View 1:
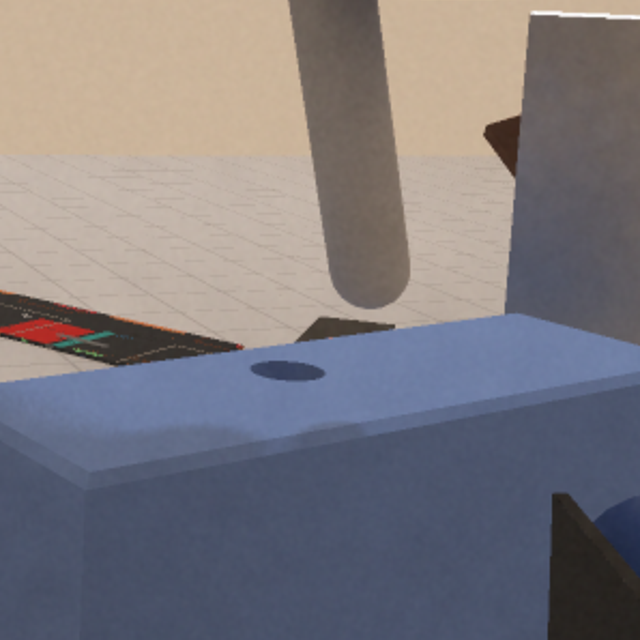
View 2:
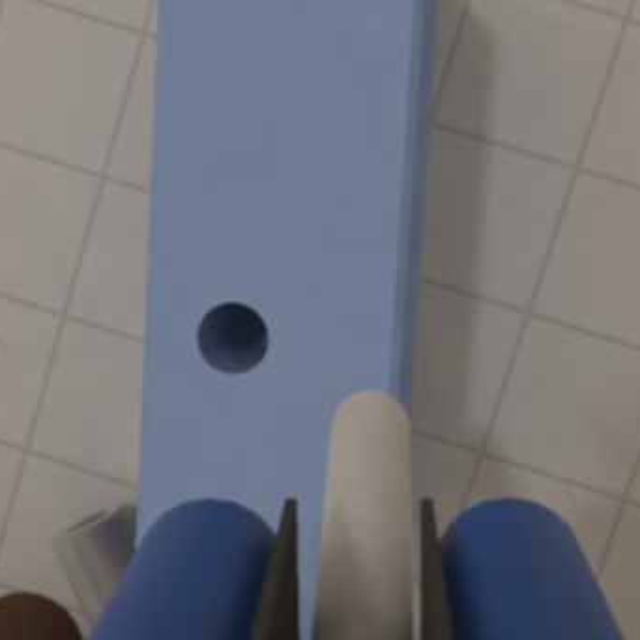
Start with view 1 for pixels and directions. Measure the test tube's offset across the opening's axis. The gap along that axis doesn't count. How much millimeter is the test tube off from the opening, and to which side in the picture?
8.9 mm to the right
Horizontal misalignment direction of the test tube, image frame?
right
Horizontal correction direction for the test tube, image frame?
left
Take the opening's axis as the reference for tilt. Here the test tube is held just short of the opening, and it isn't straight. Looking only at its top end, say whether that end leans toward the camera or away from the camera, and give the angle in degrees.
Toward the camera, 17°
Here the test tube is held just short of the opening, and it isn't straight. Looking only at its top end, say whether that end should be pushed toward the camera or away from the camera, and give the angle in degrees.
Away from the camera, 17°
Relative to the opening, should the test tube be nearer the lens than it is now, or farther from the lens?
Farther
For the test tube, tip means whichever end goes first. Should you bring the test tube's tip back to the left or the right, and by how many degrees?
The left, 11°
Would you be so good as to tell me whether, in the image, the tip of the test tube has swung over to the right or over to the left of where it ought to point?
It has swung 11° over to the right.
